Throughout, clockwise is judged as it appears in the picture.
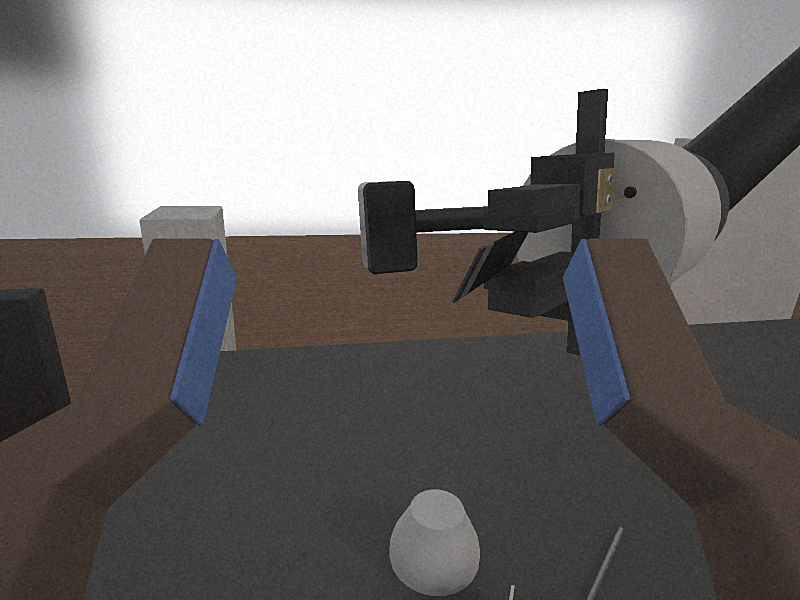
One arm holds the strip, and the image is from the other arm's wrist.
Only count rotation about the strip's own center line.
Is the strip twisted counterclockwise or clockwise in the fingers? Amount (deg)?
Clockwise, 29 degrees
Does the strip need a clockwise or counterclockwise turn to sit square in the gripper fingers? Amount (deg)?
Counterclockwise, 29 degrees
